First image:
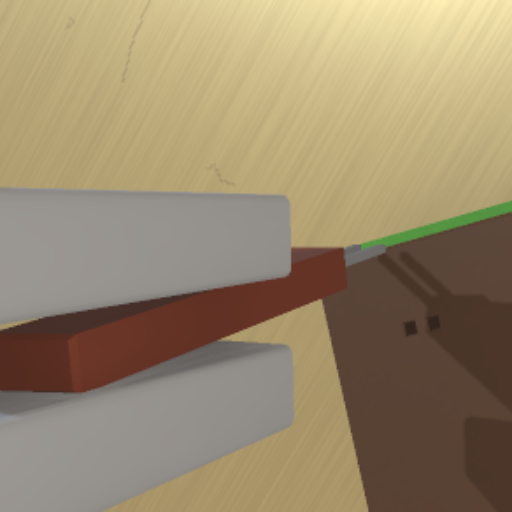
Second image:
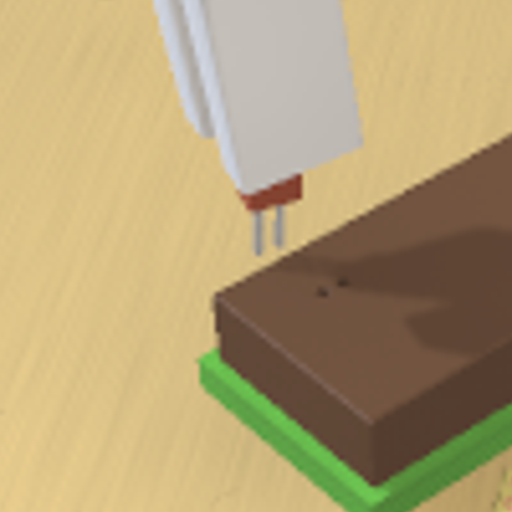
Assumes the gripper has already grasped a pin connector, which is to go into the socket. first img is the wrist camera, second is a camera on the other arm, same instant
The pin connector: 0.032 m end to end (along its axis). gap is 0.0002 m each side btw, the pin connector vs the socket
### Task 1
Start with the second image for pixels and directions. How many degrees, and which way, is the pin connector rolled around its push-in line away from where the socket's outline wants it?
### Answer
13.5° clockwise.

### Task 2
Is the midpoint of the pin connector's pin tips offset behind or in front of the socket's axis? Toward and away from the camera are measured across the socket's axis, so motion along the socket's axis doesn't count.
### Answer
Behind

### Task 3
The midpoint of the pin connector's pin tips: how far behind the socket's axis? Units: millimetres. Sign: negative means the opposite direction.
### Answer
5.4

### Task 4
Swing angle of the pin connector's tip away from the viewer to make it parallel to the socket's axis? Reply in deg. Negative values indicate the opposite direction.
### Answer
-4.0

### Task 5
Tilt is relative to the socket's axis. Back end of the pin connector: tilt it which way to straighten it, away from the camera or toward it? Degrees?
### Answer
Away from the camera, 4.0°
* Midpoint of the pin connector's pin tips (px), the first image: (369, 248)
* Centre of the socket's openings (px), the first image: (421, 325)
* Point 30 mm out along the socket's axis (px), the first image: (127, 423)
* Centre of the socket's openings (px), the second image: (332, 287)
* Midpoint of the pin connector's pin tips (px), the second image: (268, 249)
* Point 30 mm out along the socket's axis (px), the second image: (316, 62)
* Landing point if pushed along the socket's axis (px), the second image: (269, 260)
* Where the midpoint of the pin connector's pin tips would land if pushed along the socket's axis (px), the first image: (380, 246)
